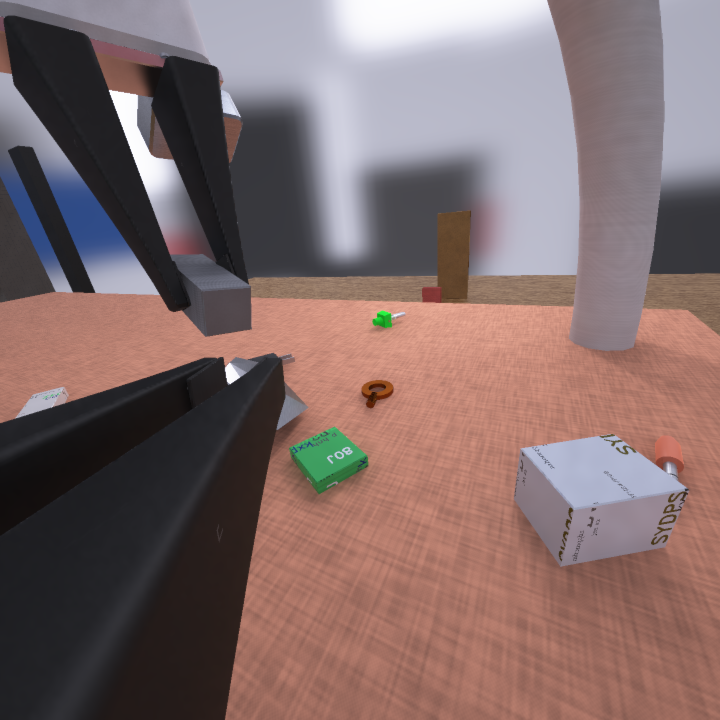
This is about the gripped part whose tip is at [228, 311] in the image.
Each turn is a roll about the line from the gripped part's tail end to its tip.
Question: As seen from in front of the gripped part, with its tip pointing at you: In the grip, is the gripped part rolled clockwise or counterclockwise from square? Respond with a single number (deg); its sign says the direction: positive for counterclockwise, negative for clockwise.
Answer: -5.3
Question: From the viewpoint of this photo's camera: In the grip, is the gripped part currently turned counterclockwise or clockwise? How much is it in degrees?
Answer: clockwise, 5.3 degrees
